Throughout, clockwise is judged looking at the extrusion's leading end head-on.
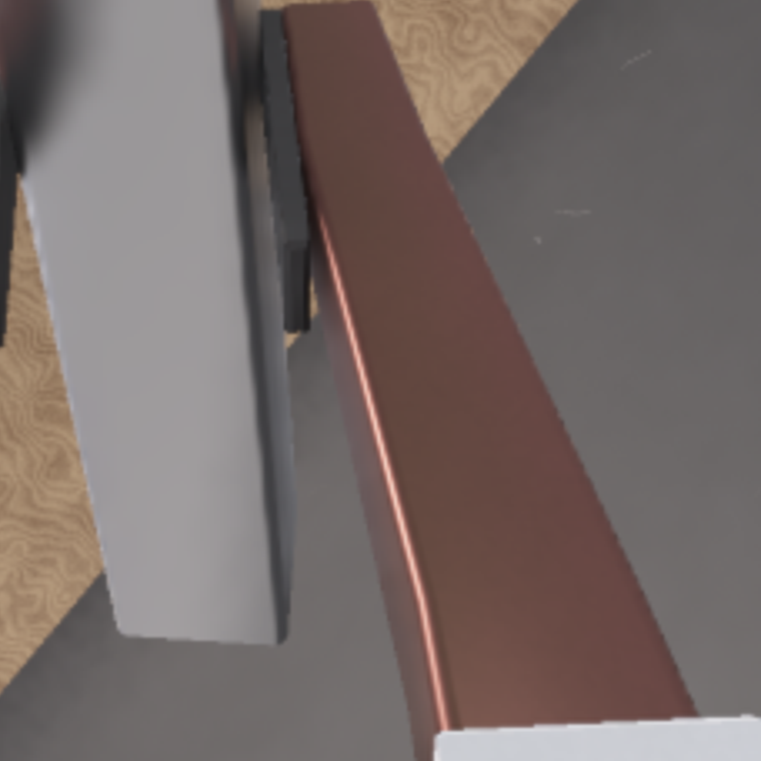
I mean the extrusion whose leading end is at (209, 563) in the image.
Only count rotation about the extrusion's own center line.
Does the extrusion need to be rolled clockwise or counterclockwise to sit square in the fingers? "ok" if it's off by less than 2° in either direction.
Clockwise
